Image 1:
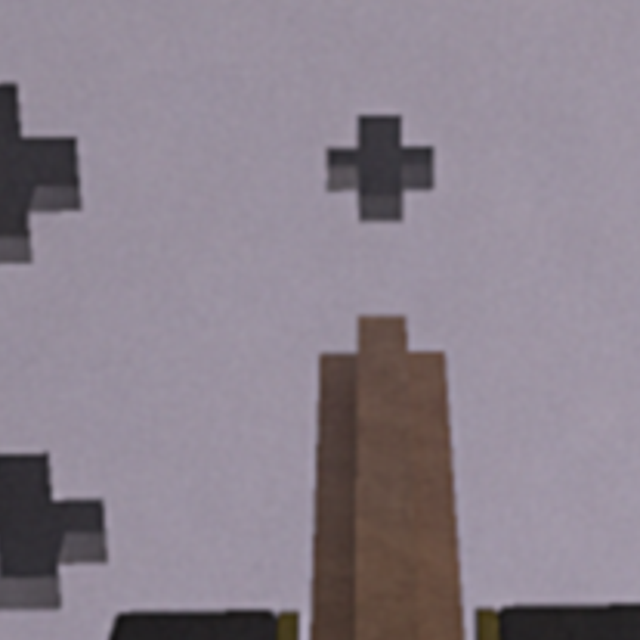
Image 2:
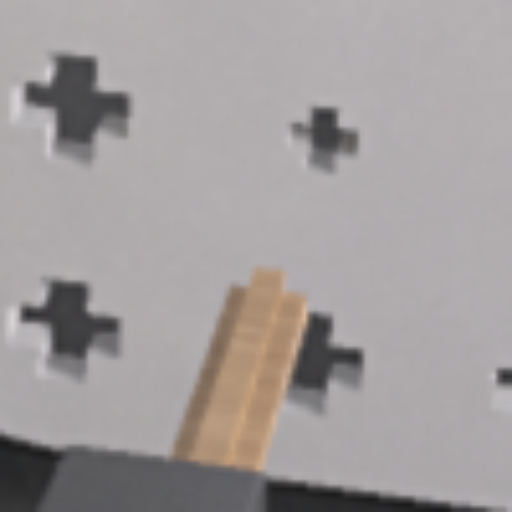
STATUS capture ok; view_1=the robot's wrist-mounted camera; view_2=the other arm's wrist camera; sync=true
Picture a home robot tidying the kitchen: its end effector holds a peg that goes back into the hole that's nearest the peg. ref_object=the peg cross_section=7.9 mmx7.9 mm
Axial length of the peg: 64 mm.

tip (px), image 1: (382, 372)
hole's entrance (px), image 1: (379, 169)
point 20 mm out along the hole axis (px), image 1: (381, 262)
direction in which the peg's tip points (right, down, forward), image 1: [0.00, -0.52, 0.85]
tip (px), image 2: (269, 301)
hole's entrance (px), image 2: (322, 140)
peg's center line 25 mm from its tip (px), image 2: (228, 425)
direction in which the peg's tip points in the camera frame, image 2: [0.19, -0.42, 0.89]
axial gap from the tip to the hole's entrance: 39.9 mm
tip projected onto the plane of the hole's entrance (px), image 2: (321, 139)
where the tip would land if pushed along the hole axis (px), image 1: (379, 167)
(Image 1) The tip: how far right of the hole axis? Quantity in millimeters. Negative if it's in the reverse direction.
0.0
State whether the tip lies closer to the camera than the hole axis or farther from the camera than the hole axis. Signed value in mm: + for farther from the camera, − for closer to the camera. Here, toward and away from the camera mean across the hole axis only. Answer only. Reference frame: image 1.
-0.1
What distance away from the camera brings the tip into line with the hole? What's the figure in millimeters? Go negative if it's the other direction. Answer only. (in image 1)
0.1
